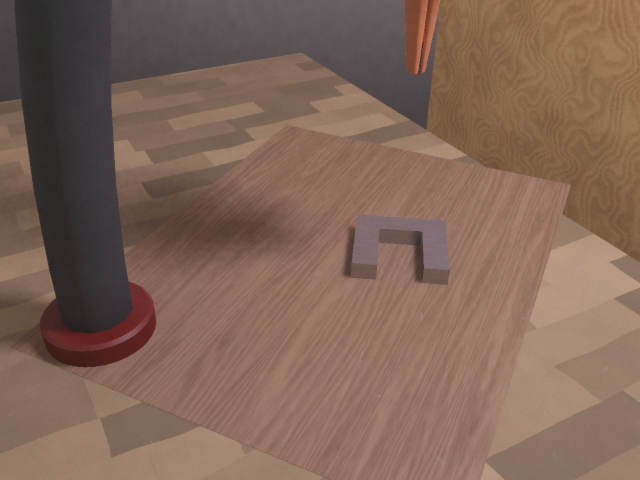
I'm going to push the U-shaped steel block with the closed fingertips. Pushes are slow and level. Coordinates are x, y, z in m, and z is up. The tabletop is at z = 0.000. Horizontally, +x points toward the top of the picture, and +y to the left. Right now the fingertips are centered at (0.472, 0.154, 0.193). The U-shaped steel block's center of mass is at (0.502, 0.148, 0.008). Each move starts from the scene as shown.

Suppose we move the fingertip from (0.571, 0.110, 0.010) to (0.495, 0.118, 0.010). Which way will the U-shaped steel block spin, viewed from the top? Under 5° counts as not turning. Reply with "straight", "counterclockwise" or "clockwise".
clockwise

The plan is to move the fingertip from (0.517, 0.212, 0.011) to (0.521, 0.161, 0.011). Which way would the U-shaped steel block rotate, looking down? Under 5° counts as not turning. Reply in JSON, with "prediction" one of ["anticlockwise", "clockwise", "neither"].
{"prediction": "clockwise"}

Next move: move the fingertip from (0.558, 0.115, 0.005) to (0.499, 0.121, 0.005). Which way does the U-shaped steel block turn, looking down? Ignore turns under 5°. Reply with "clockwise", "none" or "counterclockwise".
clockwise

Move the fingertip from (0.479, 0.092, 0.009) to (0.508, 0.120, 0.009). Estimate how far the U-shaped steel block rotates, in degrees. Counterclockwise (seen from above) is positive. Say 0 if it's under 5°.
15

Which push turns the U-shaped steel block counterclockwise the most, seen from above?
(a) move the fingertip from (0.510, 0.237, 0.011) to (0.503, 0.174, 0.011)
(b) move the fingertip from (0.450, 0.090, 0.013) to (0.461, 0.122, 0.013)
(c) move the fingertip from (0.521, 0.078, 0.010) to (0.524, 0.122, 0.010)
(c)

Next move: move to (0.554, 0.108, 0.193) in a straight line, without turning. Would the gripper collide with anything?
No.

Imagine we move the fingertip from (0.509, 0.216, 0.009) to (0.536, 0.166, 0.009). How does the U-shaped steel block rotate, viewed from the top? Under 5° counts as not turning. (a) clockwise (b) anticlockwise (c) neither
a

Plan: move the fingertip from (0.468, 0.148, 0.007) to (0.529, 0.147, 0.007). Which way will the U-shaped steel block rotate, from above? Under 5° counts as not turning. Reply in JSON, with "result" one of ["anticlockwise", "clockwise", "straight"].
{"result": "straight"}
